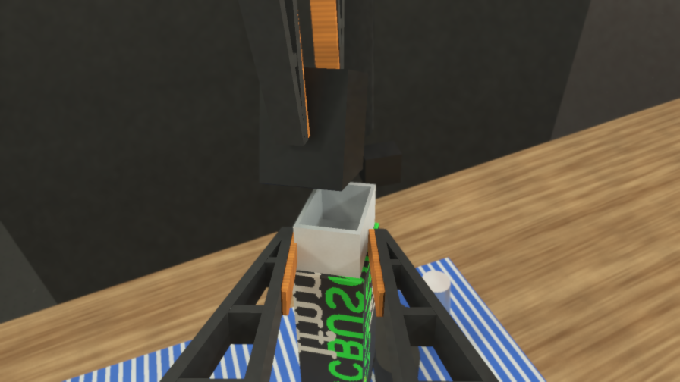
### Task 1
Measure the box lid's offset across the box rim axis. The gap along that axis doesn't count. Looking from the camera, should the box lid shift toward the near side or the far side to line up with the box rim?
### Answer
Near side
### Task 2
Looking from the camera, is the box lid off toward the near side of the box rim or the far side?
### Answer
Far side
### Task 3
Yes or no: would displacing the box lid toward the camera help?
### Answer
Yes
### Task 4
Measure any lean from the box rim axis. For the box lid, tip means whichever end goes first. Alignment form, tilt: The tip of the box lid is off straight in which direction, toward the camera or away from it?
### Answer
The tip is off straight by 16° toward the camera.
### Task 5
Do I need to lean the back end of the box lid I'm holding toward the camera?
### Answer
Yes.
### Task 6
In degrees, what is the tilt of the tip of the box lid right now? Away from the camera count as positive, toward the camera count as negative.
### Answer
-16°
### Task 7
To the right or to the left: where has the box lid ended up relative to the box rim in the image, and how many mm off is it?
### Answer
To the left, 7 mm
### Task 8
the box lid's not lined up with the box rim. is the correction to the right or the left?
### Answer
to the right
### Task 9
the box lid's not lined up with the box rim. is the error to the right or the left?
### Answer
to the left
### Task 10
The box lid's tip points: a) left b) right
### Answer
a
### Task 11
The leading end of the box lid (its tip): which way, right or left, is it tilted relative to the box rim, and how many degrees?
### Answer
Left, 4°
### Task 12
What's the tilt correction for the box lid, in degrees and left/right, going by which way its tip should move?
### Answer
4° right
